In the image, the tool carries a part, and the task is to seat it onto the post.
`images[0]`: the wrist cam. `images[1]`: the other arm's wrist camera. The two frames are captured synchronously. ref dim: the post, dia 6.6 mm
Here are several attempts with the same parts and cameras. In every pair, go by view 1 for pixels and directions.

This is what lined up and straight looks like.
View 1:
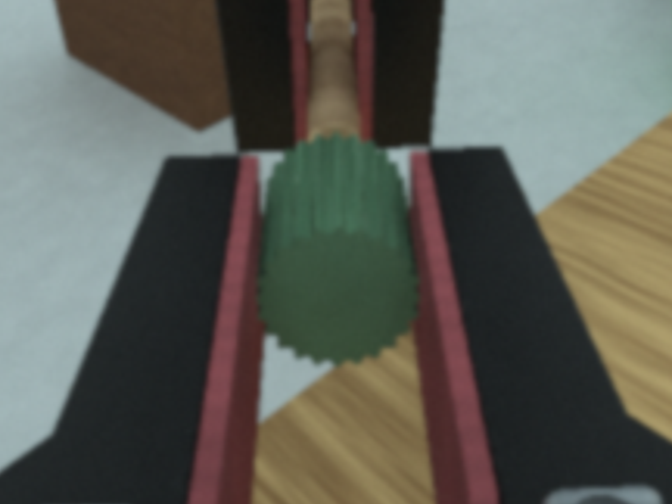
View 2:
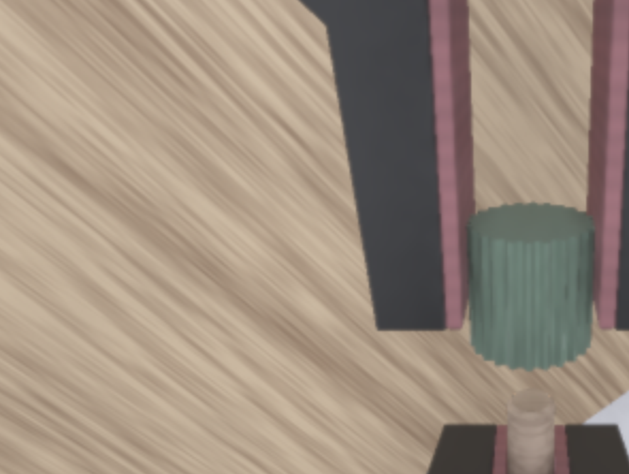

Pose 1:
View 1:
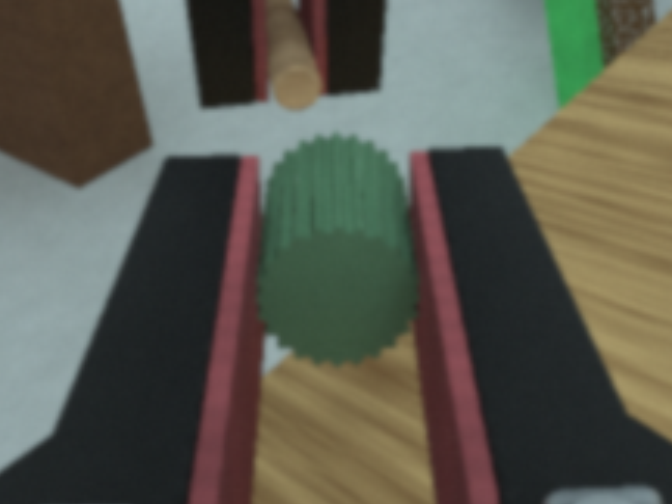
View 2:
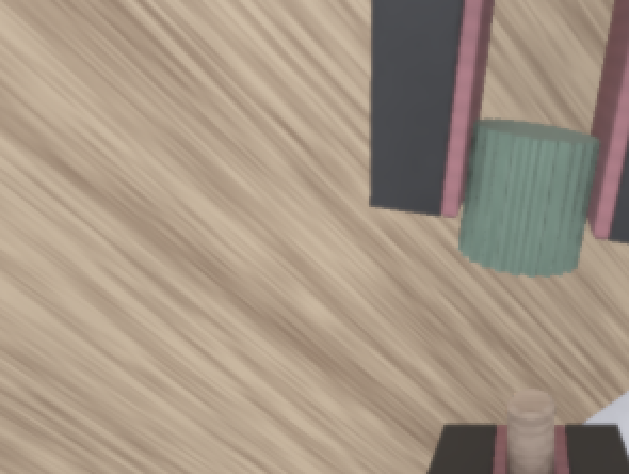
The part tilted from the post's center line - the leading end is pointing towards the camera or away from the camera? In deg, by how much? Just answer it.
Towards, 1 degree
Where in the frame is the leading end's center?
(335, 195)
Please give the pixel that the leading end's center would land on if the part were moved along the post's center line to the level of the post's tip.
(310, 111)

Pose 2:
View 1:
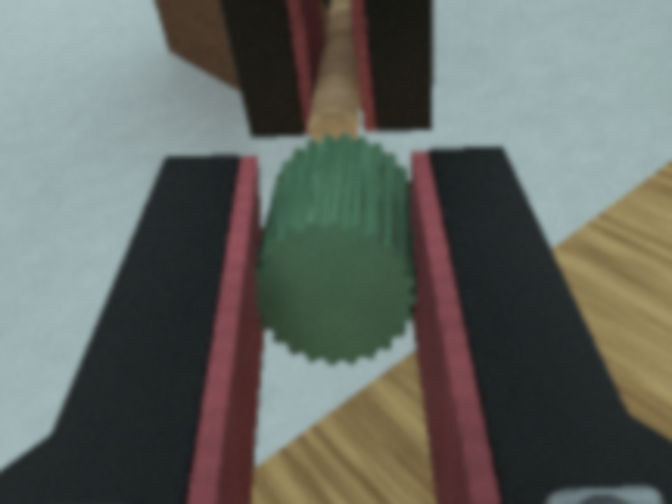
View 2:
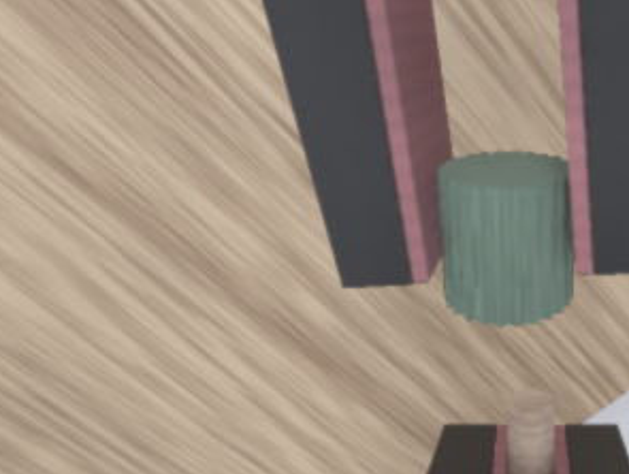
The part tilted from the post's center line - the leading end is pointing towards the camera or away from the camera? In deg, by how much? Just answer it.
Away, 2 degrees
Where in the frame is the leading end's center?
(343, 196)
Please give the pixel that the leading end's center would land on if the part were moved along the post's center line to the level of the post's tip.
(352, 117)
